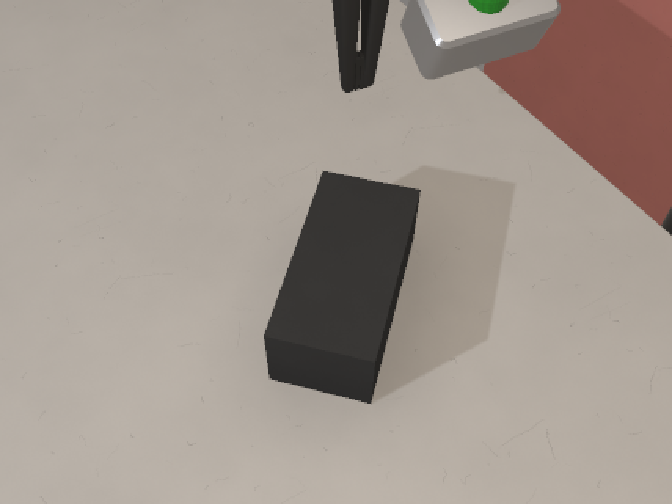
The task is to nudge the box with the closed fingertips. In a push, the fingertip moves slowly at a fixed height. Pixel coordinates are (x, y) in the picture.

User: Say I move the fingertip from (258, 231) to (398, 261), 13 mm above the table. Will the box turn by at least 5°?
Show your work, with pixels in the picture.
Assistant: In the picture, it goes mostly right.
The center of mass is at (346, 283). Projected to the push's height, it's at (345, 291).
The push's line passes above the center of mass.
Pushing right, above the center of mass, turns it clockwise.
Answer: Yes
